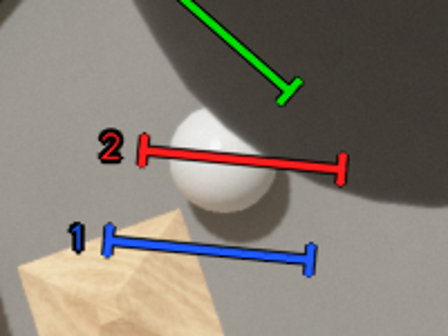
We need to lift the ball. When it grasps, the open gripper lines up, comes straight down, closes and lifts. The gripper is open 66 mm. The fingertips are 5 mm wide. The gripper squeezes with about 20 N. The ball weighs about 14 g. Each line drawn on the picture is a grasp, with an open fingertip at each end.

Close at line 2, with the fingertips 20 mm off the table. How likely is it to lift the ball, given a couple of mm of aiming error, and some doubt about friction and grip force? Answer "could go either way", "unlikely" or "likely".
likely
